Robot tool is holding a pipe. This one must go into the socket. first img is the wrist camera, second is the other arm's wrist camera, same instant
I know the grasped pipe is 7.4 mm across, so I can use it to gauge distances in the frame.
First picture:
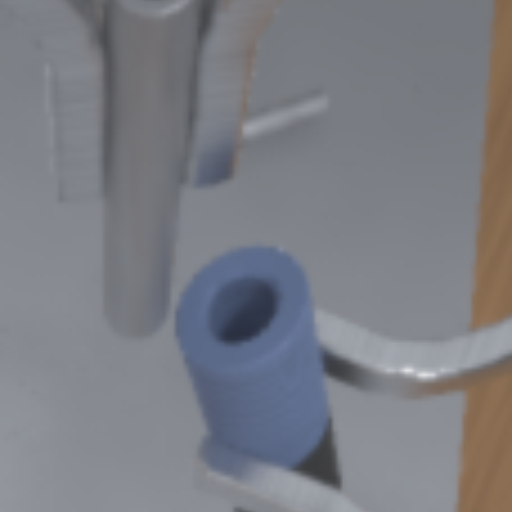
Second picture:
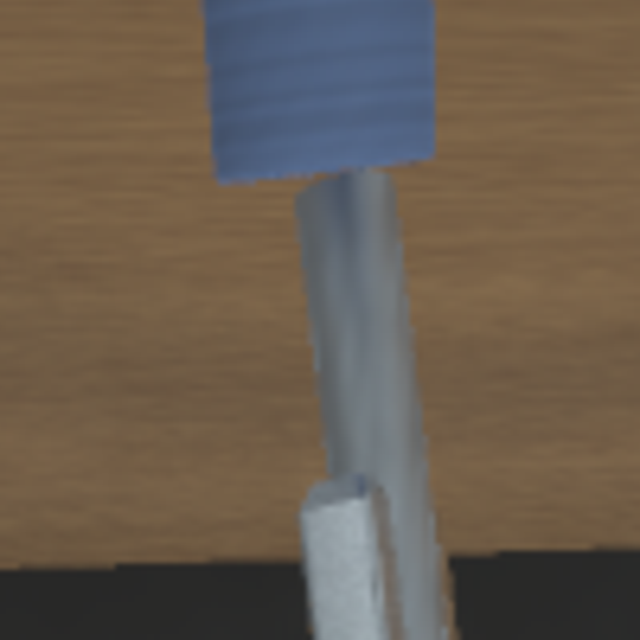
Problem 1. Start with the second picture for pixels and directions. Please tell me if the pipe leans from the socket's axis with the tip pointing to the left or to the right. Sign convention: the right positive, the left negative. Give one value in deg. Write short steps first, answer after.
Tip at (343, 191)
10 mm back along its center line: (360, 332)
If it were straight, that would be at (349, 338)
The difference has a component of 11.7 px to the right
At about 13.32 px/mm, that's 11.7 / 13.32 = 0.9 mm
Its back end leans asin(0.9 / 10) = 5° that way, so its tip points to the left
Final answer: -5
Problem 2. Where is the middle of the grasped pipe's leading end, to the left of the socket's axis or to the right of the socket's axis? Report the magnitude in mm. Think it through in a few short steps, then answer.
Tip at (343, 191), socket at (324, 172)
Gap along the axis ≈ 1.3 mm
Pushed straight in, it lands at (343, 171)
Its miss has a component of 19.1 px to the right
Scale that way ≈ 14.29 px/mm
Offset = 19.1 / 14.29 = 1.3 mm
Final answer: right, 1.3 mm
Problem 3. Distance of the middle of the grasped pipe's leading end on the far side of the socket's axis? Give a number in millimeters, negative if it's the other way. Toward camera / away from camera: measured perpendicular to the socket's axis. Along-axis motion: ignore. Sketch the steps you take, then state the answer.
The second picture: tip at (343, 191), socket at (324, 172)
The first picture: tip at (136, 306), socket at (240, 306)
Let g be the gap along the axis, d the offset away from the second picture's camera, and s the offset to the right in the second picture
s ≈ 1.3 mm
In the second picture it looks 1.4 mm out along the axis: 1.0 g + 0.01 d = 1.4
In the first picture it looks -10.8 mm across the axis (right is positive): -0.88 d - 0.47 s = -10.8
Solving: g = 1.3 mm, d = 11.6 mm
Final answer: 11.6
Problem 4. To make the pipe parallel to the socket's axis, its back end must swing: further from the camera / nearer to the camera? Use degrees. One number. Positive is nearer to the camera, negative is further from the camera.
-18
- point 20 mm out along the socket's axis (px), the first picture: (204, 160)
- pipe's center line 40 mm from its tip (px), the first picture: (151, 22)
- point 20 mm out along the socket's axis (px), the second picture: (336, 481)
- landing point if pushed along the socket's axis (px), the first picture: (139, 314)
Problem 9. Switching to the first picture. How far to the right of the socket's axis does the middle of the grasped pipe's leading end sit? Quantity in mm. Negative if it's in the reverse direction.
-10.6
